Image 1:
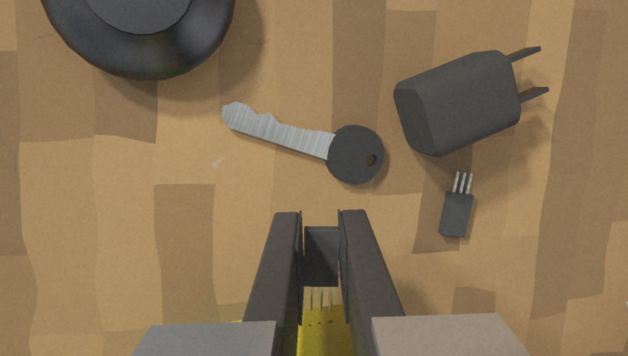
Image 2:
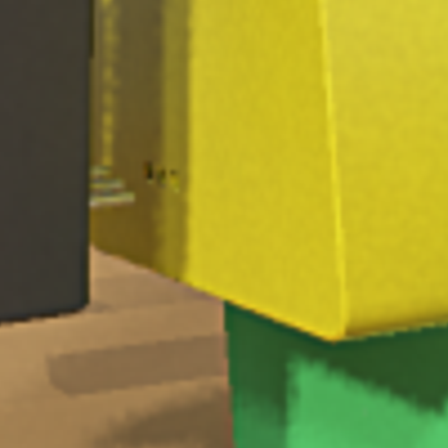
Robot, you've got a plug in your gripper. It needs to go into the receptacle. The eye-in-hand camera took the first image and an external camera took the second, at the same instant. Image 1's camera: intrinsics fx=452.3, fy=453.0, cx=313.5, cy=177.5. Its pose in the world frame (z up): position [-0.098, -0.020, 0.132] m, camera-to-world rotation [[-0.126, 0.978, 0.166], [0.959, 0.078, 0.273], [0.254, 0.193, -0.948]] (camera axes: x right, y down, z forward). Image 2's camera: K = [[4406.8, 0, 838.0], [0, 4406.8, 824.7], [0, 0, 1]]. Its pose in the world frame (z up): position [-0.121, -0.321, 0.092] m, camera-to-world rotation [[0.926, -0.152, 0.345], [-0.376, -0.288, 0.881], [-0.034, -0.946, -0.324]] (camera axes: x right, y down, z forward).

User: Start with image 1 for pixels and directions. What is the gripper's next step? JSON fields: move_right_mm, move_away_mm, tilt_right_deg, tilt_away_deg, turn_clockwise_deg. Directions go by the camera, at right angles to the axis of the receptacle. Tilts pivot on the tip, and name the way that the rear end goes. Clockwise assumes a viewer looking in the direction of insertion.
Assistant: {"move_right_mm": 0.0, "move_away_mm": -0.1, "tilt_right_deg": -3, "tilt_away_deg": -1, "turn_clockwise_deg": -15}

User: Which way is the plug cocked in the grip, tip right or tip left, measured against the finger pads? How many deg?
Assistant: Left, 2.8°
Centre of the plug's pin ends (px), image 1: (320, 310)
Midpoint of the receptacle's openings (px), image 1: (321, 322)
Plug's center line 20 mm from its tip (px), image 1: (321, 234)
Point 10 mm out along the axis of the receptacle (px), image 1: (319, 286)
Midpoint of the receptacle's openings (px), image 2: (161, 176)
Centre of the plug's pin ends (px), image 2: (120, 183)
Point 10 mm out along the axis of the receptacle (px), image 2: (41, 192)
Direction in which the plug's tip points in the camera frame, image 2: [0.87, -0.19, 0.45]
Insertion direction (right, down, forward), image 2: [0.85, -0.20, 0.49]
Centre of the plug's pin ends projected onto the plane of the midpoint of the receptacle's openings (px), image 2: (161, 178)
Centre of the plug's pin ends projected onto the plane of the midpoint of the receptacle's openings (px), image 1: (321, 322)
